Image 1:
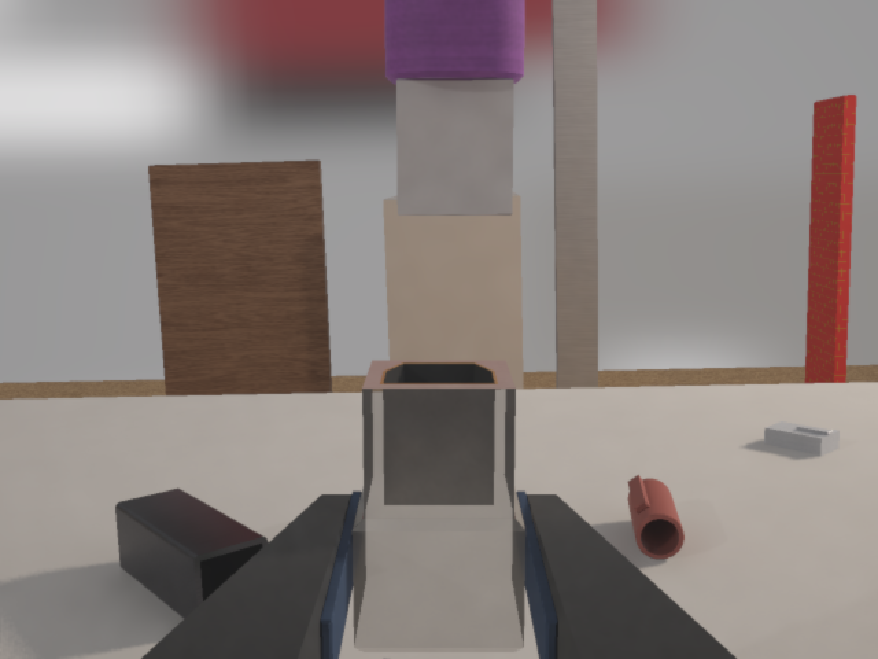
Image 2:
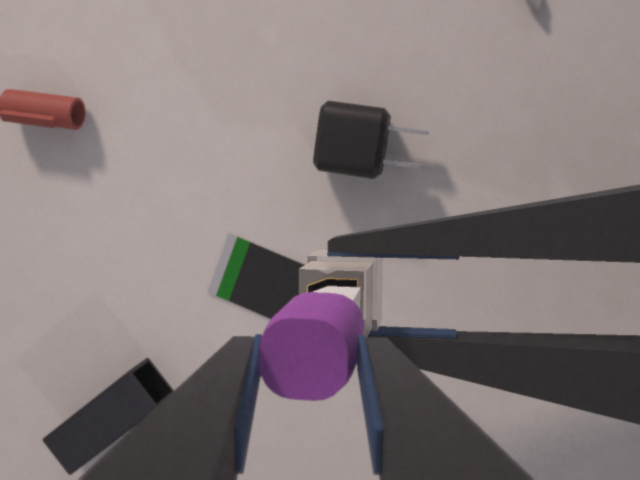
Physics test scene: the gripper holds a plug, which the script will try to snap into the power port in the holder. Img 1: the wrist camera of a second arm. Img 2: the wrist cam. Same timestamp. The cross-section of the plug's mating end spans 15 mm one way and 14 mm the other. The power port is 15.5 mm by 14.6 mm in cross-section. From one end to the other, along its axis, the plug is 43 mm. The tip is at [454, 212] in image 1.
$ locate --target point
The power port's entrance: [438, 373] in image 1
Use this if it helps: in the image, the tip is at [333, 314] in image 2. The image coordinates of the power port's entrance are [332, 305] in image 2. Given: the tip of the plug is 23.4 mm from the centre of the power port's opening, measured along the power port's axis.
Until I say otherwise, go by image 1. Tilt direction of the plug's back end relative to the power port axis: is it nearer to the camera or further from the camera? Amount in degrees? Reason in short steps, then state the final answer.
If it were straight, the plug would be seen about 88° from end-on
It's seen about 87° from end-on
Its back end leans 88 - 87 = 1° nearer to the camera, so its tip points further from the camera
Answer: 1 degree nearer
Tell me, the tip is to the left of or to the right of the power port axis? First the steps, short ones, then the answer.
Tip at [454, 212], power port at [438, 373]
Gap along the axis ≈ 23.4 mm
Pushed straight in, it lands at [454, 379]
Its miss has a component of 15.0 px to the right
Scale that way ≈ 6.97 px/mm
Offset = 15.0 / 6.97 = 2.2 mm
Answer: right
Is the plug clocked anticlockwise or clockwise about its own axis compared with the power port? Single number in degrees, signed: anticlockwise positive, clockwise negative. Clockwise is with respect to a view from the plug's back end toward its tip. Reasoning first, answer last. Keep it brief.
Across its tip, its midline runs from [400, 212] to [508, 212]
Matched to the power port, that would run from [400, 212] to [508, 212]
So it's rolled about 0°
Answer: 0
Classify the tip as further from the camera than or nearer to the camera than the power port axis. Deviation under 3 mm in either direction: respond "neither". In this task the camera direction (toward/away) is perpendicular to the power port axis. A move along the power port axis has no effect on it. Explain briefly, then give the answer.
Image 1: tip at [454, 212], power port at [438, 373]
Image 2: tip at [333, 314], power port at [332, 305]
Let g be the gap along the axis, d the offset away from image 1's camera, and s the offset to the right in image 1
s ≈ 2.2 mm
In image 1 it looks 22.0 mm out along the axis: 0.98 g + 0.2 d = 22.0
In image 2 it looks 1.8 mm across the axis (right is positive): -0.78 d - 0.62 s = 1.8
Solving: g = 23.3 mm, d = -4.1 mm
Answer: nearer
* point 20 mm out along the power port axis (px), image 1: [438, 235]
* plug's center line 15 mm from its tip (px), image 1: [454, 100]
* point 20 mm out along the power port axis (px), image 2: [320, 319]
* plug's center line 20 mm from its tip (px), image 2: [321, 332]
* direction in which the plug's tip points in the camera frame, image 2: [0.16, -0.10, 0.98]
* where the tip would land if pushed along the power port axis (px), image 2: [345, 298]
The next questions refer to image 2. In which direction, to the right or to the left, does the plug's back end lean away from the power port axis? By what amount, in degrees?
1 degree right
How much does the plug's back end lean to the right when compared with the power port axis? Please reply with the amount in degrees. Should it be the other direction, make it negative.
1
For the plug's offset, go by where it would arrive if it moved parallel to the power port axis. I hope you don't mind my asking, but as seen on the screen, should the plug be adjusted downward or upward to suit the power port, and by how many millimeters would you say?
Downward, 2.1 mm
